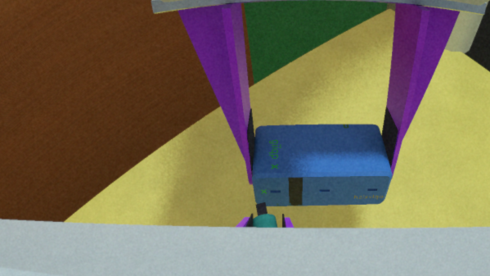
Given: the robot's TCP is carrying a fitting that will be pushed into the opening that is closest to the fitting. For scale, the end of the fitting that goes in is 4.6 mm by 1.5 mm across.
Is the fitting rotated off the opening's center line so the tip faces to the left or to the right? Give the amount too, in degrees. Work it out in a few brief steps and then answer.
Tip at (260, 204)
10 mm back along its center line: (264, 221)
If it were straight, that would be at (259, 222)
The difference has a component of 4.1 px to the right
At about 2.22 px/mm, that's 4.1 / 2.22 = 1.8 mm
Its tail end leans asin(1.8 / 10) = 10° that way, so its tip points to the left
=> left, 10°
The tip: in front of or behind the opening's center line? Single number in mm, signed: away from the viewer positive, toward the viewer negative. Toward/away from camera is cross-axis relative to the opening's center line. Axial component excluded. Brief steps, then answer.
Tip at (260, 204), opening at (275, 191)
Gap along the axis ≈ 7.2 mm
Pushed straight in, it lands at (261, 191)
Its miss has a component of 0.6 px away from the viewer
Scale that way ≈ 1.29 px/mm
Offset = 0.6 / 1.29 = 0.5 mm
=> +0.5
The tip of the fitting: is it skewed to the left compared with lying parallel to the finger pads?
yes
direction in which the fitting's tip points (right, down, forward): [-0.16, -0.79, 0.59]
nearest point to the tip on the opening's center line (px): (275, 203)
